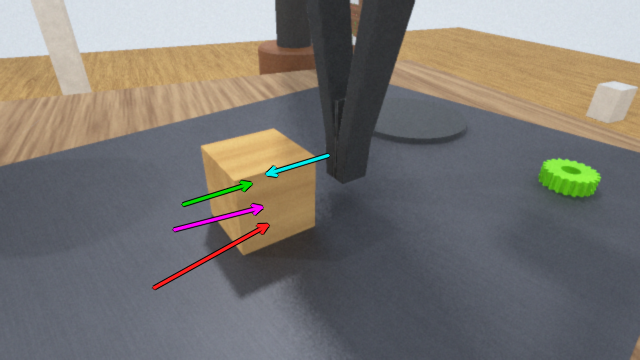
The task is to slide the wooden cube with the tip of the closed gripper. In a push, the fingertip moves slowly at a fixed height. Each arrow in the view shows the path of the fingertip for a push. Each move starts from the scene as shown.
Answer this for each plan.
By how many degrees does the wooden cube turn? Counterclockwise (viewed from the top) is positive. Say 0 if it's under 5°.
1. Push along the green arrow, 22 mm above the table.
0
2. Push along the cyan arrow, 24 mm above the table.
0
